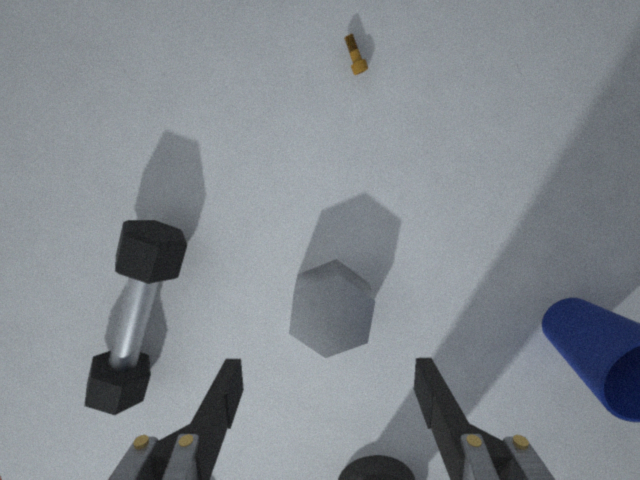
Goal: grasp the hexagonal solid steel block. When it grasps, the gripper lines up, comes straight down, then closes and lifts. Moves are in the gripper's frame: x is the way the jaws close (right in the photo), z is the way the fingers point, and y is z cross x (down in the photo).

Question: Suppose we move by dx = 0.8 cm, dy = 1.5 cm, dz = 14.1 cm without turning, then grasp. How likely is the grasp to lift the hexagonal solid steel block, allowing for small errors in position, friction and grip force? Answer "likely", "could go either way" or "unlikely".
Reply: could go either way

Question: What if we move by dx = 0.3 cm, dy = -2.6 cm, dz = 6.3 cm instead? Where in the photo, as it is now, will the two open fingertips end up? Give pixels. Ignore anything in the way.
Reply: (267, 274) and (397, 273)

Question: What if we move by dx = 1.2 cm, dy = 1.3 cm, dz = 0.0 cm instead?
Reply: (268, 396) and (437, 396)
